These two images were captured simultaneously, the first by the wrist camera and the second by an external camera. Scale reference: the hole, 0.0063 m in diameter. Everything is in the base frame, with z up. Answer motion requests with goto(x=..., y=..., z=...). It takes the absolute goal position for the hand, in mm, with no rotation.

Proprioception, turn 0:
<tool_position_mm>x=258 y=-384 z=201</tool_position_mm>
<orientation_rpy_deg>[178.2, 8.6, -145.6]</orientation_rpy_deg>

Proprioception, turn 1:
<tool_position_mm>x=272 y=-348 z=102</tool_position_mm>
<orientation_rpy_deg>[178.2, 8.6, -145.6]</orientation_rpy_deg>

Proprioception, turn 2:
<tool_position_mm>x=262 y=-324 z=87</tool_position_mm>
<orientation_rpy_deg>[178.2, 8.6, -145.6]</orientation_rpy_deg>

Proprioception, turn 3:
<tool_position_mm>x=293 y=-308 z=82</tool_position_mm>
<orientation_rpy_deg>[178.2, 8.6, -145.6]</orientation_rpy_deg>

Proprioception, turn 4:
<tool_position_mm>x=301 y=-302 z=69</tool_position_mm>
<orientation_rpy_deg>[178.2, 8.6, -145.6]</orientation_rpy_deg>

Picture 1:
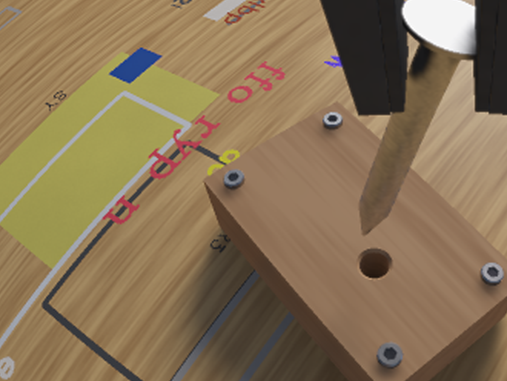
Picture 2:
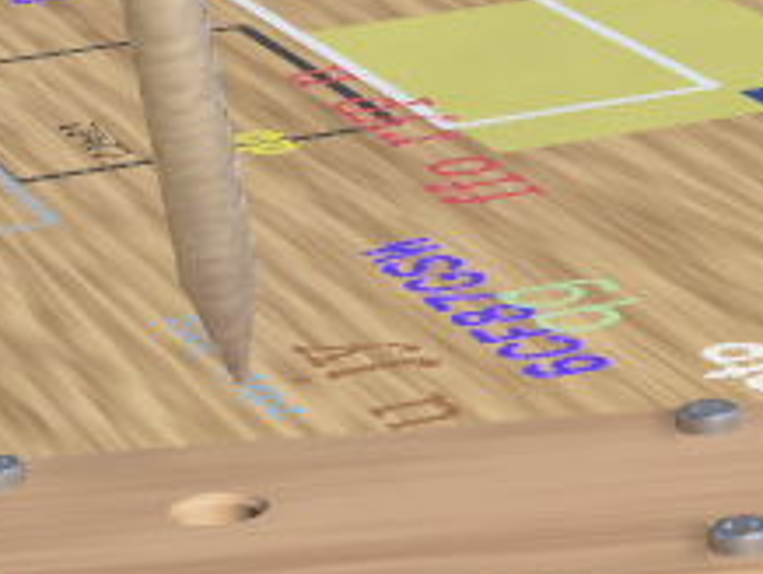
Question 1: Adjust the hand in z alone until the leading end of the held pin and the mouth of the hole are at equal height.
goto(x=301, y=-302, z=60)
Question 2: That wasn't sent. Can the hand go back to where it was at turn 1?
goto(x=272, y=-348, z=102)
